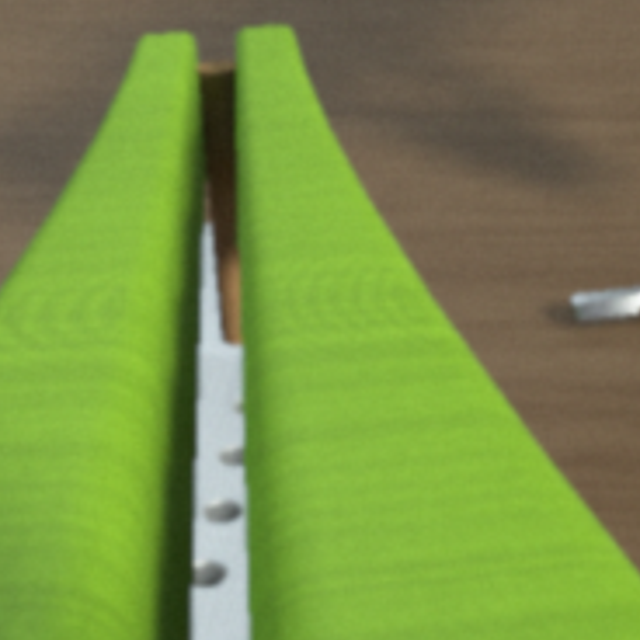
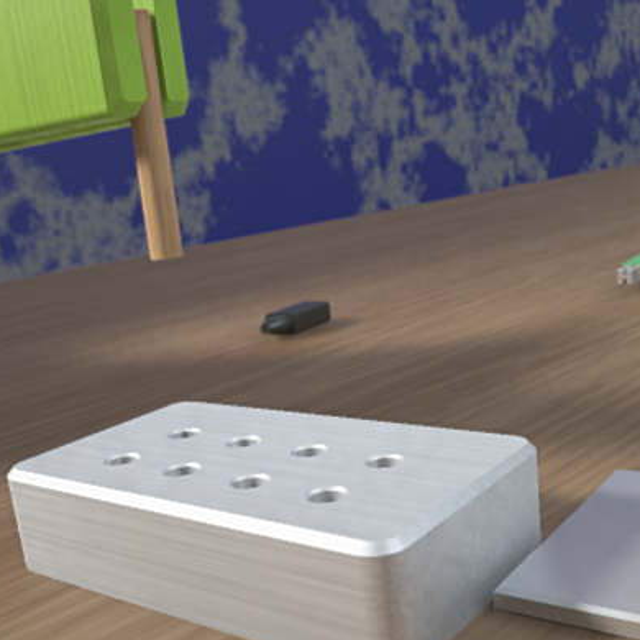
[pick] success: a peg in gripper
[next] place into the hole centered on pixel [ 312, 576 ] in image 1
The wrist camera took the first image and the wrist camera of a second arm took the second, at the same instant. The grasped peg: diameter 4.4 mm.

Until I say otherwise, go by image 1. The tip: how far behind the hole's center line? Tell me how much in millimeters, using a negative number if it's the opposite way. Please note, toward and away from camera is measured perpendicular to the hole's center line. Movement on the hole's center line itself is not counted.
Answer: 9
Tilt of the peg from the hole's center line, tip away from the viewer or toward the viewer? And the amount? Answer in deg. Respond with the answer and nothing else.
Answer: toward, 1°
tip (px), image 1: x=240, y=336
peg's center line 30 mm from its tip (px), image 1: x=218, y=81
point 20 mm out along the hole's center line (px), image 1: x=302, y=438
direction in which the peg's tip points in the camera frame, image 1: [0.06, 0.96, 0.29]
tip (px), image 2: x=167, y=257
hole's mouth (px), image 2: x=121, y=459
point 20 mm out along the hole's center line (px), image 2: x=97, y=325
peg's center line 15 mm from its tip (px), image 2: x=150, y=145
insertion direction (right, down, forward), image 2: [0.11, 0.96, 0.27]
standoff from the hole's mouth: 28 mm
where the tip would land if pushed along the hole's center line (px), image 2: x=197, y=449
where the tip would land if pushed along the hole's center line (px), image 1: x=258, y=533
